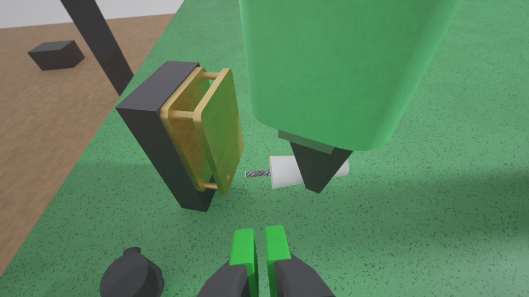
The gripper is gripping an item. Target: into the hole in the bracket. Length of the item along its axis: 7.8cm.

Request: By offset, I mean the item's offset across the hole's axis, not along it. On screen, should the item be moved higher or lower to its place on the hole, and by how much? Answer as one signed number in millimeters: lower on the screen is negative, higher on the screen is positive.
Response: -3.6 mm
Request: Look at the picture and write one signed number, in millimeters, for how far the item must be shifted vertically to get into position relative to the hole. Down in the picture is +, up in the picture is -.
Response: +3.6 mm
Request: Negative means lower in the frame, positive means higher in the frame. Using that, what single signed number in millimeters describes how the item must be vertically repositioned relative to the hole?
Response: -3.6 mm
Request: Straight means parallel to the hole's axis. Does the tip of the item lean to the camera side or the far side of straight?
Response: It leans to the camera side, by 10°.
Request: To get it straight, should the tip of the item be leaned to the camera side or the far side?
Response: Lean it 10° to the far side.
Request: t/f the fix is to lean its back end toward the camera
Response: true
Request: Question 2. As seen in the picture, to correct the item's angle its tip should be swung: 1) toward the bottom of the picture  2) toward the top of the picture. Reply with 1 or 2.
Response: 2
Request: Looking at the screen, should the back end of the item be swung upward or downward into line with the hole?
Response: downward
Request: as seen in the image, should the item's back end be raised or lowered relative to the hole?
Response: it should be lowered.
